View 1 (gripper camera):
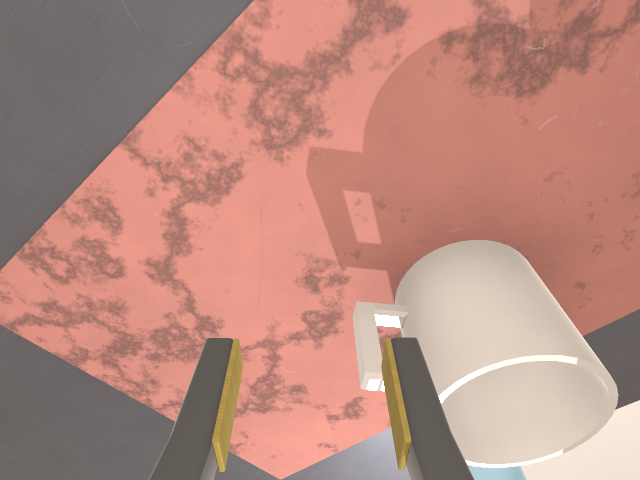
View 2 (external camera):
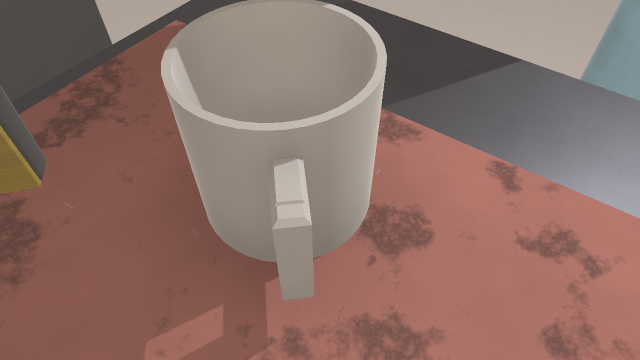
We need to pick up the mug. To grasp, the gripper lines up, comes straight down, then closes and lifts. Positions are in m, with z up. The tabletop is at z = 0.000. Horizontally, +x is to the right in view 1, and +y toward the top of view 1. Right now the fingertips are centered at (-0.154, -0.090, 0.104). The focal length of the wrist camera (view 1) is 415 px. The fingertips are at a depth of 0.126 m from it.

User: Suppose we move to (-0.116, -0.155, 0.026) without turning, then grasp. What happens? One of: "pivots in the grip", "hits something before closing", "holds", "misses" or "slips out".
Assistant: holds

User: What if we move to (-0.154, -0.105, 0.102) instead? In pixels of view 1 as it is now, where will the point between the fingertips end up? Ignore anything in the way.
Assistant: (312, 378)

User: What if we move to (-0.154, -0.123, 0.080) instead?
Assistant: (313, 361)

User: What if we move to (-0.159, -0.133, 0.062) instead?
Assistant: (302, 345)

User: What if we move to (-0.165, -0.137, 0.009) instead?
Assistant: (293, 277)

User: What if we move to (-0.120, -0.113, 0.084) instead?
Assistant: (404, 350)

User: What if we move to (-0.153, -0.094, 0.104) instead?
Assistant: (315, 361)

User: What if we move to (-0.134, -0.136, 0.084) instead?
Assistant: (363, 389)

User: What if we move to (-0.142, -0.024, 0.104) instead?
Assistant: (365, 144)
